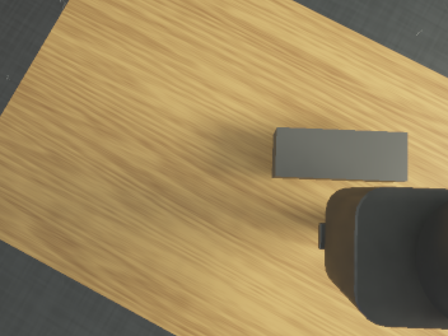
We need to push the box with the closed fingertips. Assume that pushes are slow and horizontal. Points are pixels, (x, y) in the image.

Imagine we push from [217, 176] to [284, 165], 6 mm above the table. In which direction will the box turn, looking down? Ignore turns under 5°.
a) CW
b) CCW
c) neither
c
